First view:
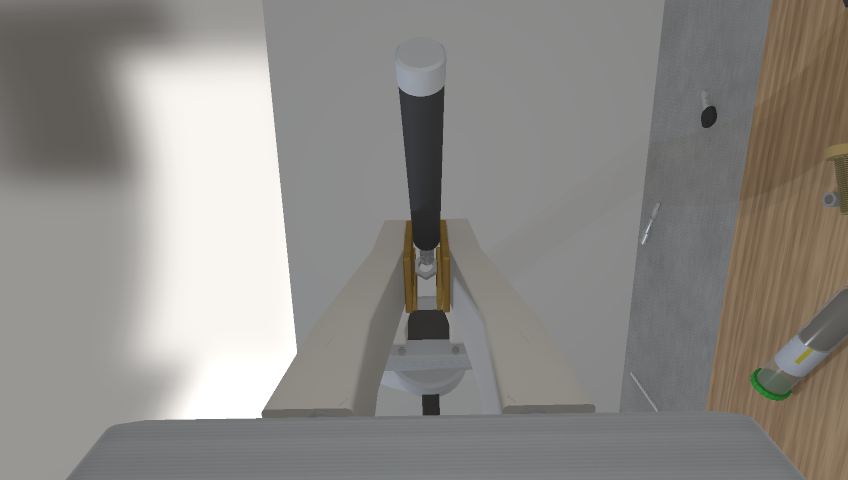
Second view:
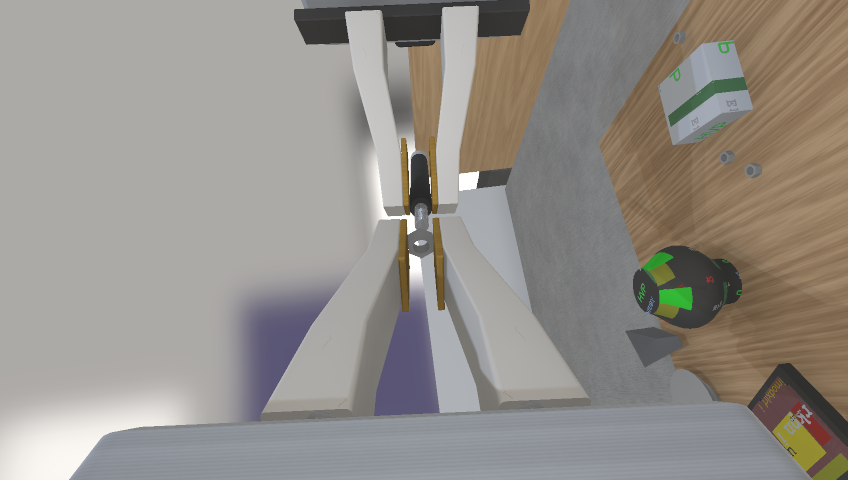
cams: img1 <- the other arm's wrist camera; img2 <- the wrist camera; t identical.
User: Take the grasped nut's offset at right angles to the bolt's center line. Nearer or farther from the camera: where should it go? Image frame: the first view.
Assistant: nearer
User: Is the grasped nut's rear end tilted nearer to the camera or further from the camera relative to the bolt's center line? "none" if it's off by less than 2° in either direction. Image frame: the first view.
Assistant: Further
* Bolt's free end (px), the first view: [427, 259]
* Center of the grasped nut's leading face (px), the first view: [425, 265]
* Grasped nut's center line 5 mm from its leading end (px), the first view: [426, 268]
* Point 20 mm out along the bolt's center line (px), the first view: [427, 277]
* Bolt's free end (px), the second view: [421, 225]
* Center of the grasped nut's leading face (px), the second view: [420, 239]
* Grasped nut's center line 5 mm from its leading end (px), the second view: [421, 246]
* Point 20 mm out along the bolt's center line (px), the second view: [422, 249]
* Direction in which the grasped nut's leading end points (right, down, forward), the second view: [-0.08, -0.57, 0.82]
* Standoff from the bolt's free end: 9.0 mm
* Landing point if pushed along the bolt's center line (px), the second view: [419, 229]
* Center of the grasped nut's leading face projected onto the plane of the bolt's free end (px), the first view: [425, 256]
